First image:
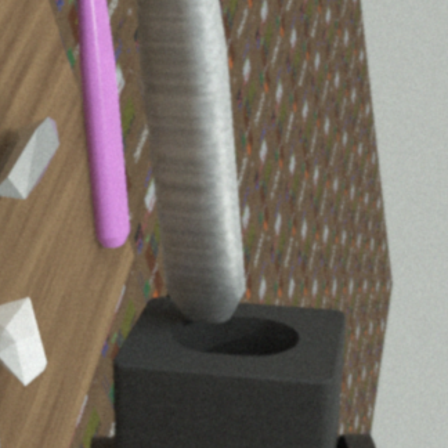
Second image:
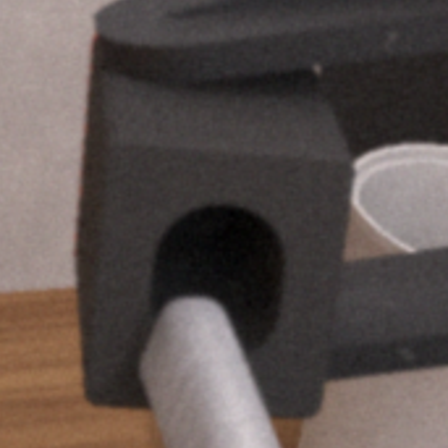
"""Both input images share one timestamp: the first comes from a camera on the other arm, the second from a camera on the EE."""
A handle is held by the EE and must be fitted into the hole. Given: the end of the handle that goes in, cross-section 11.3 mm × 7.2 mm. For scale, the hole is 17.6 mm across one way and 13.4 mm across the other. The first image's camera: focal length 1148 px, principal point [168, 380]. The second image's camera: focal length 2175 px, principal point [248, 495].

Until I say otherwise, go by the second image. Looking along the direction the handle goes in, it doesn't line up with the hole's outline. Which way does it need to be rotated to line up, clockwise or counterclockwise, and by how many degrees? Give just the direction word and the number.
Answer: counterclockwise 15.9
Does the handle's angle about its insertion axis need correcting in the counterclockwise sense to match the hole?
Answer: Yes.
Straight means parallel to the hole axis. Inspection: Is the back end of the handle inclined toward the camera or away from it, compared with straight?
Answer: The back end is inclined 6.5° away from the camera.
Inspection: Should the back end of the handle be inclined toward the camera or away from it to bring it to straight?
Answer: The back end should be inclined 6.5° toward the camera.
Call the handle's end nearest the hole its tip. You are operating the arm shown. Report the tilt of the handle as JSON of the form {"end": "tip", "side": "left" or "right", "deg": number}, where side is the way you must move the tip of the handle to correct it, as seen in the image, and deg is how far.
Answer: {"end": "tip", "side": "right", "deg": 5.4}
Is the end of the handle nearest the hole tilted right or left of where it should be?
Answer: left
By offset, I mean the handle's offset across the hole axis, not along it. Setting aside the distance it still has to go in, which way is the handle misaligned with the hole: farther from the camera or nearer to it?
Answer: Farther
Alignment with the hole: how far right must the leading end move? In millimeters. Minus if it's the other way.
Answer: +4.8
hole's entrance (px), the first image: [234, 334]
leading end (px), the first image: [208, 314]
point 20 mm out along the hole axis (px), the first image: [238, 192]
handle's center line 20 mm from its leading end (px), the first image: [194, 180]
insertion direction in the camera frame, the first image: [0.00, 0.90, 0.43]
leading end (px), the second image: [177, 328]
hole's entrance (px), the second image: [217, 285]
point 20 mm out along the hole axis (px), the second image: [235, 370]
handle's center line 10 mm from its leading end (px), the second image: [195, 378]
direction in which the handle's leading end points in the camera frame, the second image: [-0.21, -0.55, 0.81]
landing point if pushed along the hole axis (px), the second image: [176, 323]
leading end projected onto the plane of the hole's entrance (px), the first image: [207, 322]
